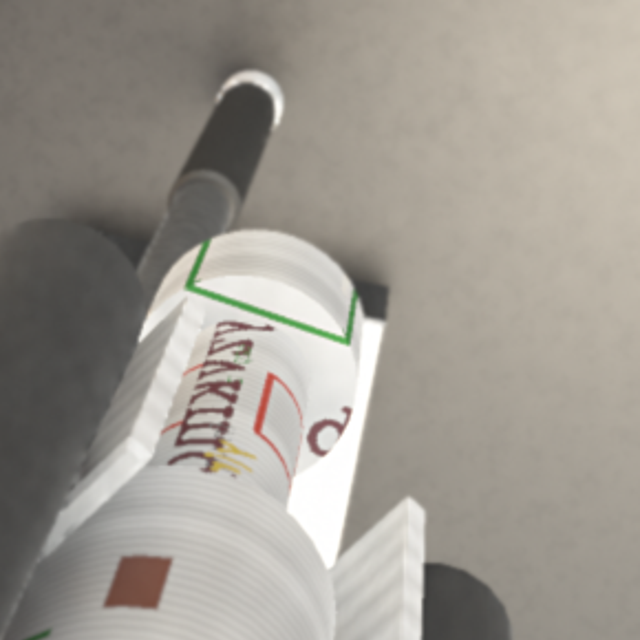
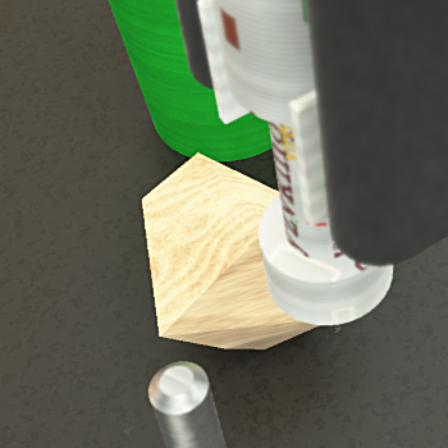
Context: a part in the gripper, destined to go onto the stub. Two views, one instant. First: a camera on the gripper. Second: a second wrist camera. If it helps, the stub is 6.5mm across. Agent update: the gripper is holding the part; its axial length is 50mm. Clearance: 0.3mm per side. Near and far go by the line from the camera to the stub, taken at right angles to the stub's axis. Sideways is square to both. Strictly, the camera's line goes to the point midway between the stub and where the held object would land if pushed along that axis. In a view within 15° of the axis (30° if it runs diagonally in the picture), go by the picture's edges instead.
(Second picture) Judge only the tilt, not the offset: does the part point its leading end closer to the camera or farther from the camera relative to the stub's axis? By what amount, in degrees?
0 degrees
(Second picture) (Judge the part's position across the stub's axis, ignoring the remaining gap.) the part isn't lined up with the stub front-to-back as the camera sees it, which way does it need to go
forward, toward the camera
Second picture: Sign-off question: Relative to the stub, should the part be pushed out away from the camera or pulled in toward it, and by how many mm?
In toward the camera, 7 mm
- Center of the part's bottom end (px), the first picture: [258, 329]
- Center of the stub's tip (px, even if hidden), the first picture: [69, 499]
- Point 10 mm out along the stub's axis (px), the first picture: [33, 577]
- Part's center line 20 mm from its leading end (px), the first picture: [215, 474]
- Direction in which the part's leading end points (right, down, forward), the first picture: [-0.01, -0.22, 0.98]
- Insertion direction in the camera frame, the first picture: [-0.01, -0.22, 0.98]
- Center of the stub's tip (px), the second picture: [176, 380]
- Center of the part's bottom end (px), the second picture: [329, 272]
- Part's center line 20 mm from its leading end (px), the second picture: [317, 157]
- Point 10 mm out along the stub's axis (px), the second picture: [161, 330]
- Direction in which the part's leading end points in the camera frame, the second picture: [0.00, 0.71, 0.70]
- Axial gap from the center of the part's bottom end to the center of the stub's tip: 3 mm
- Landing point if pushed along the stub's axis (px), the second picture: [331, 286]
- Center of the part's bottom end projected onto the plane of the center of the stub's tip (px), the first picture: [263, 312]
